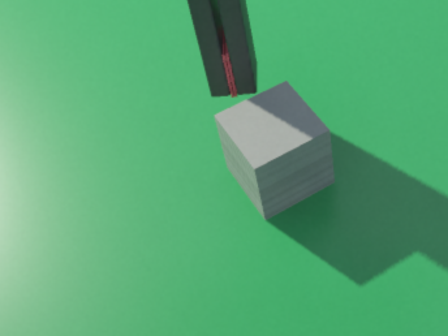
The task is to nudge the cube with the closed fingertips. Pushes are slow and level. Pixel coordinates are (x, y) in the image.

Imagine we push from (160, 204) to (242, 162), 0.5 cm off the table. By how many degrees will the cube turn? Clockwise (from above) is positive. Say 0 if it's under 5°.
29
